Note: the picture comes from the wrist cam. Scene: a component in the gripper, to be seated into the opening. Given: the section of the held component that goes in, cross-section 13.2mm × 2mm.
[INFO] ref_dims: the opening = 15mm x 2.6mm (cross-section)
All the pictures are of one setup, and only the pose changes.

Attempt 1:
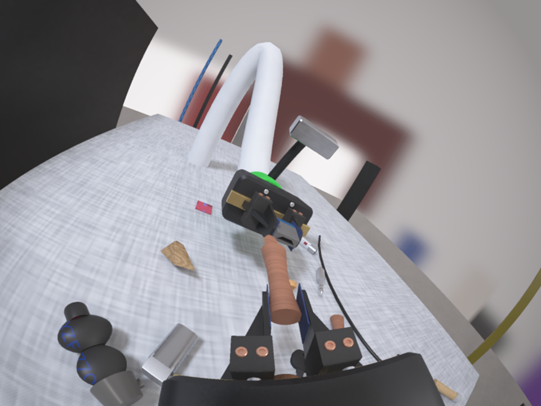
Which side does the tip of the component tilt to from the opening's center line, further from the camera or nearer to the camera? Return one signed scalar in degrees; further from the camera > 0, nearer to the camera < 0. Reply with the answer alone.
-1
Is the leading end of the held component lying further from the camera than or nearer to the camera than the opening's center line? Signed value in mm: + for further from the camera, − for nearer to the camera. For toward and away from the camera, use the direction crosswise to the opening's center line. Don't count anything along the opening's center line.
-9
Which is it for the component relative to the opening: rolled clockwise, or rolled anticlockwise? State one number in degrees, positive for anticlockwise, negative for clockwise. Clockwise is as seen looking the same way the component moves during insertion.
-1
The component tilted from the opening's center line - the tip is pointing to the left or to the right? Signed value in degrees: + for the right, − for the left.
-1

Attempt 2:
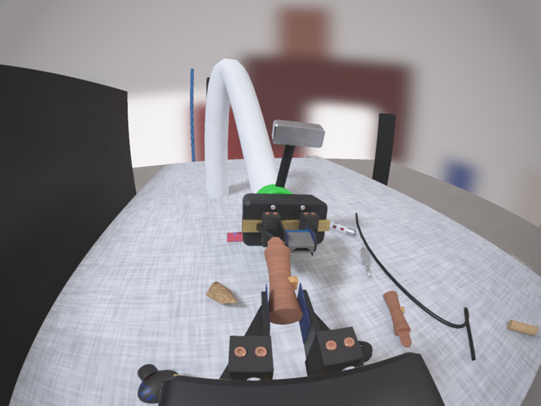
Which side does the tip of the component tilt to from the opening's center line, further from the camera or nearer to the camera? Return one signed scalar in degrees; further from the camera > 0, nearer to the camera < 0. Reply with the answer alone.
0
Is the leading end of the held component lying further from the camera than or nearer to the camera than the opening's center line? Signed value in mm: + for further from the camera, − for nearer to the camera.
-19
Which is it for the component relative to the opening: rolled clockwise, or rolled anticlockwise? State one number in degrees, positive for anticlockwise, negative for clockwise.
2
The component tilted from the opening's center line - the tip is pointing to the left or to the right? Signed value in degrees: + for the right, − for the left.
1

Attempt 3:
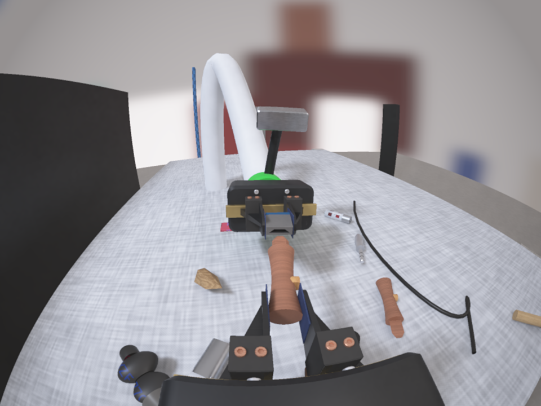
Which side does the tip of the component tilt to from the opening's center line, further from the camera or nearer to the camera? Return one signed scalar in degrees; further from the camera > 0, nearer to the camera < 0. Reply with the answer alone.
0
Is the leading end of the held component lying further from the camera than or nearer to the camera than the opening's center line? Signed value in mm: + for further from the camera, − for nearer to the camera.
0
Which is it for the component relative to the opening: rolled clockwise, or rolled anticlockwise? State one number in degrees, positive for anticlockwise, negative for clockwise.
-1
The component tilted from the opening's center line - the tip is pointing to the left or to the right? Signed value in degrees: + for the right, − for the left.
3

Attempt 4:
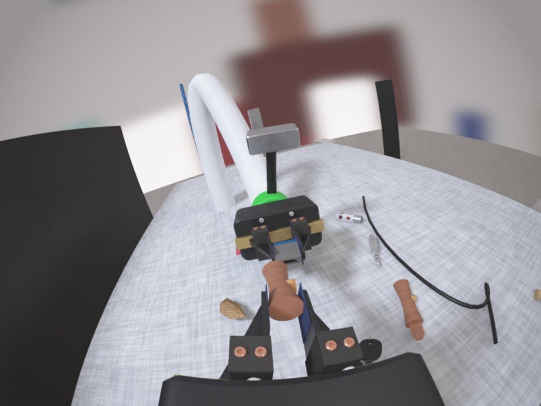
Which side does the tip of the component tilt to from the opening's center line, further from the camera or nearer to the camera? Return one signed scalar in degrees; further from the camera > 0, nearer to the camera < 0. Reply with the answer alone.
21
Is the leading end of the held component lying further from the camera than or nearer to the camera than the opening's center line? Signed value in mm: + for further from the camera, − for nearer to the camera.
-4
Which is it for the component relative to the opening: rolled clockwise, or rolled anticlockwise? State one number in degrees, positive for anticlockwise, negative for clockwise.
-4
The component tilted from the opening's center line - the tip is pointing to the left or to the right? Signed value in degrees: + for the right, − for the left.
-4
